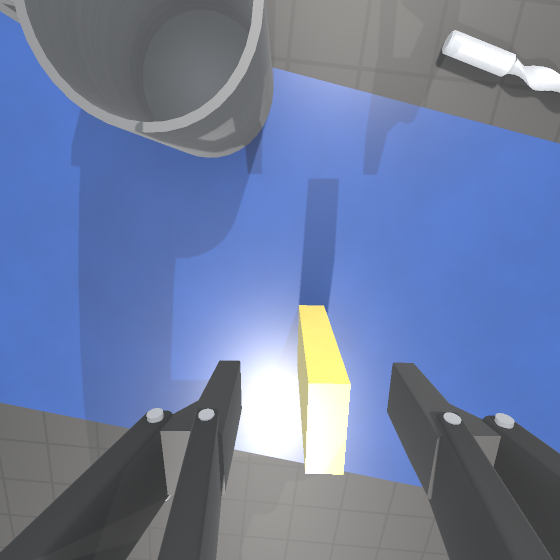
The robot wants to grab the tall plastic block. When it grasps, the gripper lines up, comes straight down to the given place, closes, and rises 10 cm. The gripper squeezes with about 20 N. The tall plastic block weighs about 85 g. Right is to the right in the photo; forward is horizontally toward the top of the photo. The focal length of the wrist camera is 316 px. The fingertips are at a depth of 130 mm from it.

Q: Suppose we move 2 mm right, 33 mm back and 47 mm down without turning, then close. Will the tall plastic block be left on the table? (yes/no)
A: no

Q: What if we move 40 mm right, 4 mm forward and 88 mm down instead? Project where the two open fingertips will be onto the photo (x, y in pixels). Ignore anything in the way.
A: (317, 303) and (408, 304)

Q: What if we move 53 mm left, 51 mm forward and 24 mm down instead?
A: (124, 253) and (261, 254)

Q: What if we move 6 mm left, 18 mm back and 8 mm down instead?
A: (232, 408) and (367, 410)

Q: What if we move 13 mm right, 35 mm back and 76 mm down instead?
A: (276, 363) and (367, 364)
